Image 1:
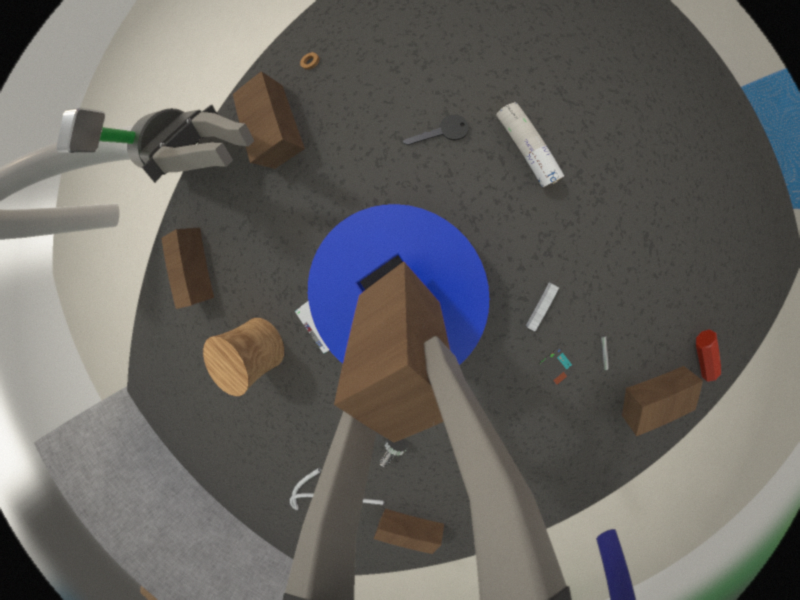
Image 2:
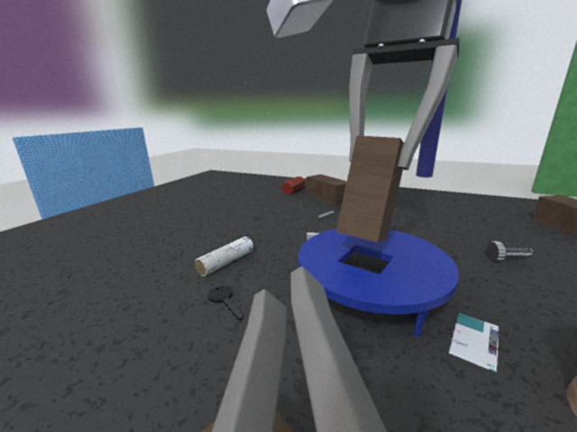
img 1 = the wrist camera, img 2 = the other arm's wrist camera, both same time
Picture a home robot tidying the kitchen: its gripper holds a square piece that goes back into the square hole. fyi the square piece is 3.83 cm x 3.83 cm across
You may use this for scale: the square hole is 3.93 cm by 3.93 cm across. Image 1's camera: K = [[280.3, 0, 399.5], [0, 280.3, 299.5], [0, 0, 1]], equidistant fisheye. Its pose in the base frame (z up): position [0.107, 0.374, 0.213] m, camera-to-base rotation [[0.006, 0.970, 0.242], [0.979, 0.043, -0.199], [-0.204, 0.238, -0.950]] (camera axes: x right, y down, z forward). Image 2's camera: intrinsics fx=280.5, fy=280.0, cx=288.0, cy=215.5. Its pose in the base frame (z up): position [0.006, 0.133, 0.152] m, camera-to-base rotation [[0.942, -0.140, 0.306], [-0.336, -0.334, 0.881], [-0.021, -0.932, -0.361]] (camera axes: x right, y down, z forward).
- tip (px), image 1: (399, 298)
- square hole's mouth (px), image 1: (391, 291)
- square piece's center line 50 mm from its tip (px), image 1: (399, 348)
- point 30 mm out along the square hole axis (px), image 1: (380, 301)
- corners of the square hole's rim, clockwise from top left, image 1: (355, 283), (397, 254), (428, 299), (385, 326)
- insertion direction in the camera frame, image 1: [0.20, -0.24, 0.95]
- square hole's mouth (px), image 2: (366, 257)
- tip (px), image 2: (362, 236)
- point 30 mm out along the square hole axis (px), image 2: (368, 228)
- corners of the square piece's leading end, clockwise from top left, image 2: (336, 231), (349, 231), (387, 240), (377, 242)
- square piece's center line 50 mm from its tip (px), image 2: (373, 184)
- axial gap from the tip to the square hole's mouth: 18.0 mm
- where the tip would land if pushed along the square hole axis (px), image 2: (360, 253)
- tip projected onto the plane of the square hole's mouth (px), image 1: (404, 293)
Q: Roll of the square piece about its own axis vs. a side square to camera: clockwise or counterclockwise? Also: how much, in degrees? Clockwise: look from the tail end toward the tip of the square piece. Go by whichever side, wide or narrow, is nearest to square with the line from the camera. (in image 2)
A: clockwise, 16°
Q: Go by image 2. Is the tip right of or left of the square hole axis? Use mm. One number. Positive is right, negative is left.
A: -5.3
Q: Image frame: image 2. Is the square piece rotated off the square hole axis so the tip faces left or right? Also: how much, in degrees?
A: left, 7°
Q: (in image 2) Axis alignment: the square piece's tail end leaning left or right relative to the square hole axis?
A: right
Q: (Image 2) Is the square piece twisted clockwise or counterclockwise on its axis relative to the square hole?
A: counterclockwise
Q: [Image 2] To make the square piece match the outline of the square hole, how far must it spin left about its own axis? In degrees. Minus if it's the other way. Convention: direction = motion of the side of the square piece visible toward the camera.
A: +3
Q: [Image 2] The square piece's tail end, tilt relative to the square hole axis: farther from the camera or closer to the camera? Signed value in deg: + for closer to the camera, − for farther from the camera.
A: -19
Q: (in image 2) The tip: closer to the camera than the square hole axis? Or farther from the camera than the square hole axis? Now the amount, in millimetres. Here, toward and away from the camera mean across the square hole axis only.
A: farther, 8.6 mm
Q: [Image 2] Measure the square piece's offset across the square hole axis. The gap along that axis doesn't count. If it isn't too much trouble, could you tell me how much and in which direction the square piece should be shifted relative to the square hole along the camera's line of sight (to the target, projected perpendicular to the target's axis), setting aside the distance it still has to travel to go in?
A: 8.6 mm toward the camera
